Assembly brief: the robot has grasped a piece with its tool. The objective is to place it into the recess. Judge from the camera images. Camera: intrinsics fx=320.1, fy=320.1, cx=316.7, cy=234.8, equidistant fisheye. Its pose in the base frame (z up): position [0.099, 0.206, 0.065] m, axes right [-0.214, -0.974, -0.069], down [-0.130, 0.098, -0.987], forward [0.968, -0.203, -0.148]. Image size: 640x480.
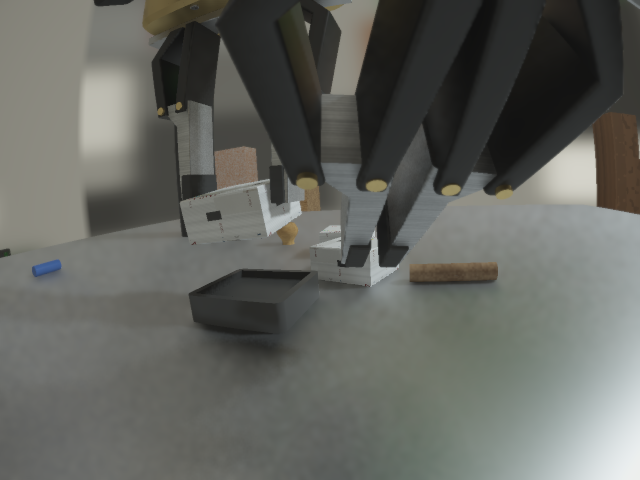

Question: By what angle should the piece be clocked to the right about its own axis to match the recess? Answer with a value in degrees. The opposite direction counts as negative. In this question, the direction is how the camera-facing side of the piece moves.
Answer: -1
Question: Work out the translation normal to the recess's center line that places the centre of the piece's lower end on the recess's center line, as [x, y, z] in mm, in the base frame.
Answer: [-6.0, -1.0, 0.0]
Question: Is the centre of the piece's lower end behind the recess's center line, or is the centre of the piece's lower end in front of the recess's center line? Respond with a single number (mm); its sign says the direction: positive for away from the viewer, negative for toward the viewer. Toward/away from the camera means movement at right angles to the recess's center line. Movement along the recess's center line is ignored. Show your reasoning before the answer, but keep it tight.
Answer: Leading end at (248, 229), recess at (255, 282)
Gap along the axis ≈ 29.5 mm
Pushed straight in, it lands at (253, 279)
Its miss has a component of 2.9 px away from the viewer
Scale that way ≈ 0.48 px/mm
Offset = 2.9 / 0.48 = 6.0 mm
Answer: +6.0
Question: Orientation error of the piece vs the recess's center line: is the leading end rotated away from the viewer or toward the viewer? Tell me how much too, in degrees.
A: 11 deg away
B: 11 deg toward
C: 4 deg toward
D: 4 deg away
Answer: D
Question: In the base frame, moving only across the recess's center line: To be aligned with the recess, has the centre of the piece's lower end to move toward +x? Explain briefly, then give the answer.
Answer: Move to the right ≈ 1.0 mm, along [0.01, -1.00, 0.00]
Move away from the viewer ≈ -6.0 mm, along [1.00, 0.01, 0.00]
x: 1.0 × 0.01 + -6.0 × 1.0 = -6.0 mm
Answer: no
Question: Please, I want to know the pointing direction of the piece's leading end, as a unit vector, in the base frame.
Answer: [0.08, -0.12, -0.99]
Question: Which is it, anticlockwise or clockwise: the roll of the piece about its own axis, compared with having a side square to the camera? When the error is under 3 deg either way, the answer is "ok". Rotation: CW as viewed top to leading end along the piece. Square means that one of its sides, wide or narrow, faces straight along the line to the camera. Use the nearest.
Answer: clockwise
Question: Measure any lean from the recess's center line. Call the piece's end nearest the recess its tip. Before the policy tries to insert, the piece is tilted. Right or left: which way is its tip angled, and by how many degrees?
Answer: Right, 7 degrees
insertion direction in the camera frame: [0.07, 0.99, 0.15]
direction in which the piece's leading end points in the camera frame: [0.17, 0.95, 0.25]
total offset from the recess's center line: 6.1 mm
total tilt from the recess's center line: 8 deg
